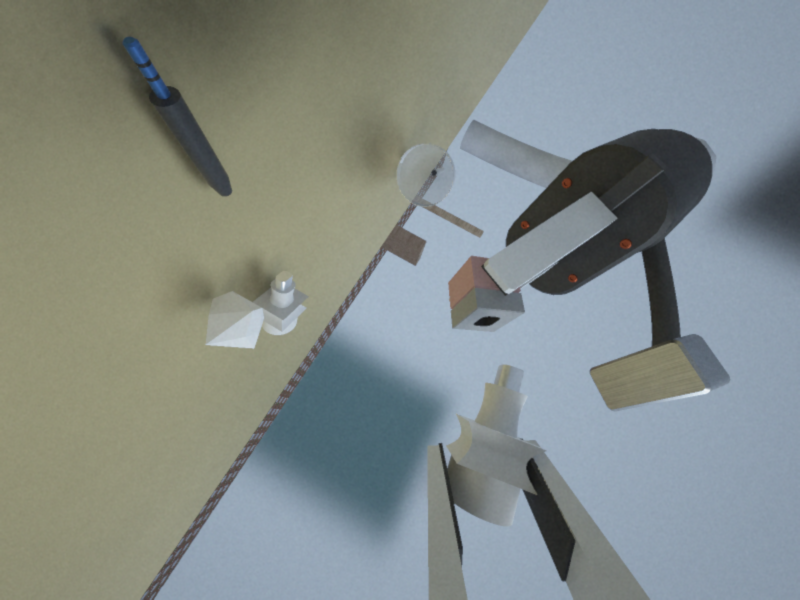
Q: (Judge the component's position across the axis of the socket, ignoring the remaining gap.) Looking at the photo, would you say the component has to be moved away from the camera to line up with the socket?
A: Yes
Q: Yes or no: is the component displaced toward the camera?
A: Yes
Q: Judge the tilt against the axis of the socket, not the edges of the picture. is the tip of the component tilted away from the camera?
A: no
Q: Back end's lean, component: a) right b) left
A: b
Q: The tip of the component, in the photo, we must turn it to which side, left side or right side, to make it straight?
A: left
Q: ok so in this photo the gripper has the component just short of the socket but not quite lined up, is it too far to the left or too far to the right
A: too far to the right
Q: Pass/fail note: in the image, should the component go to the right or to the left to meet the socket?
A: To the left
